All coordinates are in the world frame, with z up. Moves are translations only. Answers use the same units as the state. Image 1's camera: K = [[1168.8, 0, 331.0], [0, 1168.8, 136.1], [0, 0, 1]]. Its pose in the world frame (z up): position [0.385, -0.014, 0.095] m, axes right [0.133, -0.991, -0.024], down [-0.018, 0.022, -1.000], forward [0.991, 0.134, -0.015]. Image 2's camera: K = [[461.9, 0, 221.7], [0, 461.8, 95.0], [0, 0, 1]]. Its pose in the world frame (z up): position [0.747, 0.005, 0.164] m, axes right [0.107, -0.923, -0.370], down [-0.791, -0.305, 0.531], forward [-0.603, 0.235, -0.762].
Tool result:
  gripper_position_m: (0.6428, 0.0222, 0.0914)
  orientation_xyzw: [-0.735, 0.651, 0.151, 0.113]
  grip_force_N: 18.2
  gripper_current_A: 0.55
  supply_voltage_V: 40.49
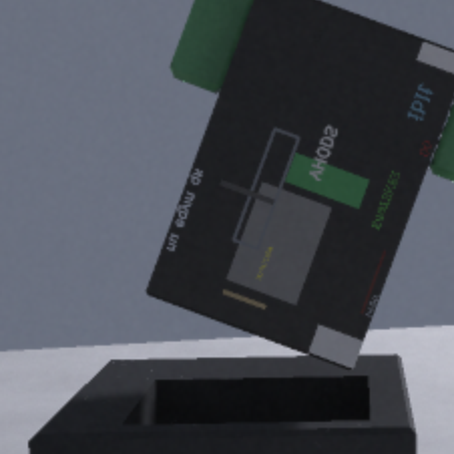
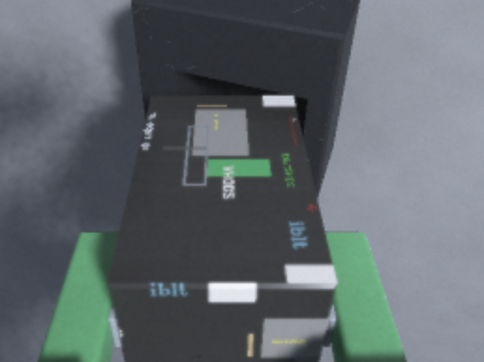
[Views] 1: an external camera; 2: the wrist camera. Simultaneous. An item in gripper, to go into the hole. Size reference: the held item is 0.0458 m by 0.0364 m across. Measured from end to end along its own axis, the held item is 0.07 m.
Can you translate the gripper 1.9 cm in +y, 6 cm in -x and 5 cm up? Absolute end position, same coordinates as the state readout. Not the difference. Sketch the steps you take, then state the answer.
Now at (0.6428, 0.0222, 0.0914)
Move by (-0.0600, 0.0190, 0.0500)
x: 0.6428 - 0.0600 = 0.5828
y: 0.0222 + 0.0190 = 0.0412
z: 0.0914 + 0.0500 = 0.1414
Answer: (0.5828, 0.0412, 0.1414)
